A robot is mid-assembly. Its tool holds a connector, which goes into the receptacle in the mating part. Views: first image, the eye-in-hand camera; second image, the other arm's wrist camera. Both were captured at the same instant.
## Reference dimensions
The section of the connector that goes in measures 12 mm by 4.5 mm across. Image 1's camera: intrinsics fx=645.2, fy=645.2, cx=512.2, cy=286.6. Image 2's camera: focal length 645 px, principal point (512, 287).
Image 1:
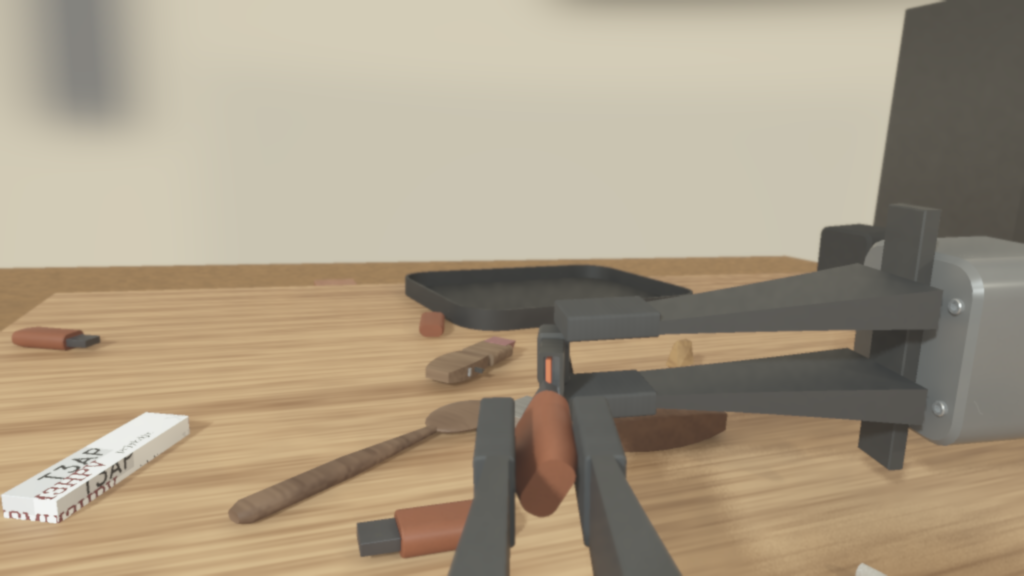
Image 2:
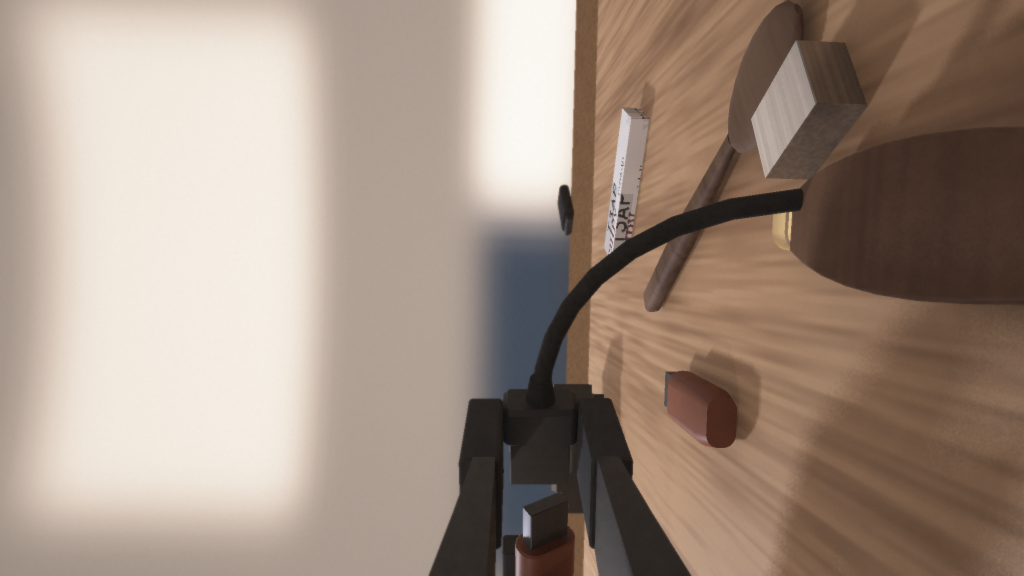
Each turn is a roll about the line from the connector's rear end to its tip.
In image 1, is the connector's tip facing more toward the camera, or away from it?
away

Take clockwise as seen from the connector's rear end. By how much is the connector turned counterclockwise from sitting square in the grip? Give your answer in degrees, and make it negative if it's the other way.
-30
